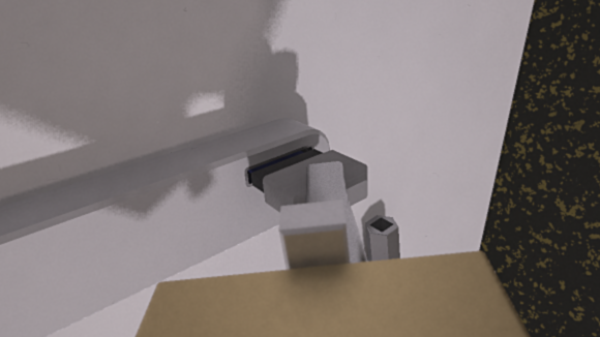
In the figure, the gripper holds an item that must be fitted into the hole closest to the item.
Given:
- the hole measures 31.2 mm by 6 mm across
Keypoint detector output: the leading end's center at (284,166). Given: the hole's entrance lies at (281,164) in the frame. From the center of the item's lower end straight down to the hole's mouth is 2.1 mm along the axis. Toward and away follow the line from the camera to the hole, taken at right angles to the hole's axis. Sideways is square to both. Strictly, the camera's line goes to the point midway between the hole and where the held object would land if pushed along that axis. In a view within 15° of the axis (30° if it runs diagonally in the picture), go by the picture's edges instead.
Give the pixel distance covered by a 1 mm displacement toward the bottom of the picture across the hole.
2.5

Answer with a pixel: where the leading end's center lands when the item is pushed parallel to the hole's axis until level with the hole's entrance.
(281,164)

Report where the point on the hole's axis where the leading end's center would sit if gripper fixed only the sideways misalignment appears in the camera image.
(284,166)

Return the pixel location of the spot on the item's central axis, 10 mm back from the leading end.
(300,174)

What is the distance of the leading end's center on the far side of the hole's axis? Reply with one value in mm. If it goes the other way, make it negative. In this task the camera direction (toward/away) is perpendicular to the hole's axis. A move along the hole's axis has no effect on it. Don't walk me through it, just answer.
0

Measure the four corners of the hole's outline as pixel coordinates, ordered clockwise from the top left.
(247,170), (311,146), (312,159), (248,184)

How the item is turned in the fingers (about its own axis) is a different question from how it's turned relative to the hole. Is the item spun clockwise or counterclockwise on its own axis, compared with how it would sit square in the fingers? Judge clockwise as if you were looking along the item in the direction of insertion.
clockwise

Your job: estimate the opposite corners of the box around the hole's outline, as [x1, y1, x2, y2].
[247, 146, 312, 184]

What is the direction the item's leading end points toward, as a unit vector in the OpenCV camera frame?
[-0.62, -0.25, 0.74]

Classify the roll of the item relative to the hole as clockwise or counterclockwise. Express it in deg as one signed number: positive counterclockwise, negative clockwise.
0
